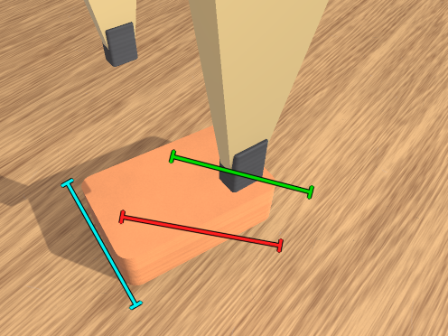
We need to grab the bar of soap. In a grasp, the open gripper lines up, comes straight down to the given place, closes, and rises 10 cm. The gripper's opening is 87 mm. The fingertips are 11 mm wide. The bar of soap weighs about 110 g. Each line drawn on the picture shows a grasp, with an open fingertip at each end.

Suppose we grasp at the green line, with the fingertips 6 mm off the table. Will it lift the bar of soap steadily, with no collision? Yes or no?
No
